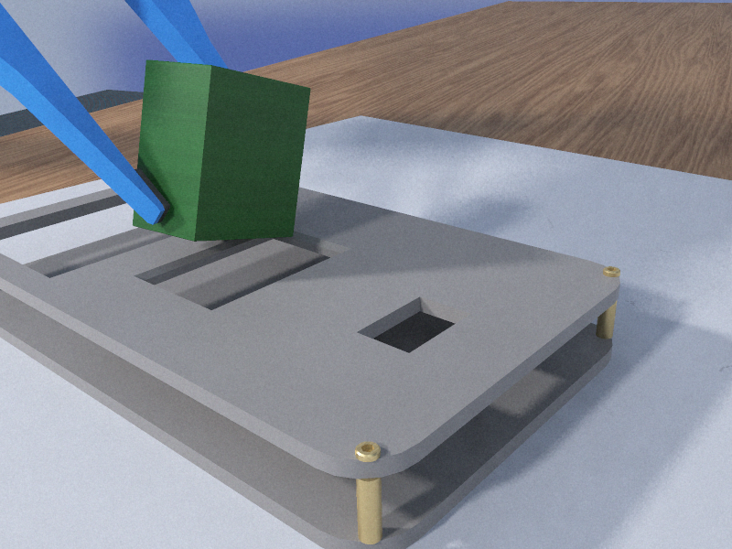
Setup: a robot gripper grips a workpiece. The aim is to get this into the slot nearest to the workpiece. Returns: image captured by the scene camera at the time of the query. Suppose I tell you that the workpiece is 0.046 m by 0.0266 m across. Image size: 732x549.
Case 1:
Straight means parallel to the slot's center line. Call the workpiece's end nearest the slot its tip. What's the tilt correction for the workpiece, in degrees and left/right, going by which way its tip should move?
12° right
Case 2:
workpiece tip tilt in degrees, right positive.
-12
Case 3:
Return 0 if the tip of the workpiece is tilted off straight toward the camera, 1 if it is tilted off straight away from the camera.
0
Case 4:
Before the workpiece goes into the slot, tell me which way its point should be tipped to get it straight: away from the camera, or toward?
Away
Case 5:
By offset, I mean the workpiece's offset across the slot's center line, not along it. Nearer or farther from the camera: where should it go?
nearer
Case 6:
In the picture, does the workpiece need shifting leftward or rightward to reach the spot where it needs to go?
It needs shifting rightward.
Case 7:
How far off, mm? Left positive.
8.2 mm
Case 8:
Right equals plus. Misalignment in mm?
-8.2 mm
